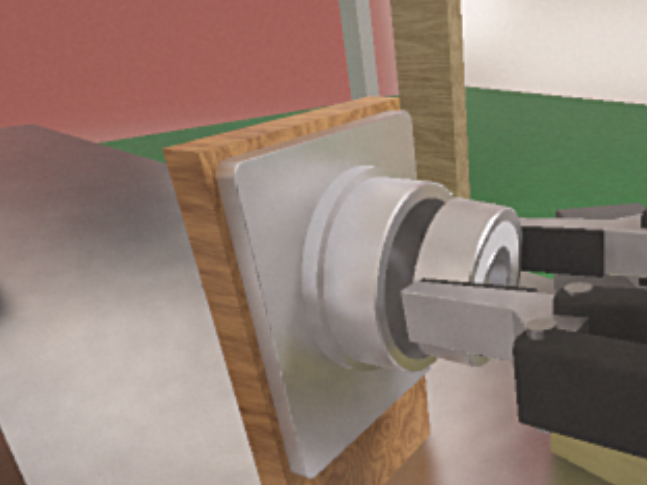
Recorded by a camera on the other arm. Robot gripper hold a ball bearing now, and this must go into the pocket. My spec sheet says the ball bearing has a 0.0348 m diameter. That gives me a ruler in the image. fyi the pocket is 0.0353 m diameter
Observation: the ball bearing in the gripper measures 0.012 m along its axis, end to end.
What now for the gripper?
Tilt the ball bearing's rear end 4° toward the top of the picture and 5° nearer to the camera, pivoting on its leading end. Shift the ball bearing 1 mm toward the bottom of the picture and 2 mm nearer to the camera. Then slide it straight in.
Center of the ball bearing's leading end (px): (447, 279)
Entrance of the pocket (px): (428, 281)
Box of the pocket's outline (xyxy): [384, 198, 464, 359]
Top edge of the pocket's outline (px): (438, 198)
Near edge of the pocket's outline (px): (385, 274)
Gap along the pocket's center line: 4 mm
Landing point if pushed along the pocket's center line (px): (433, 277)
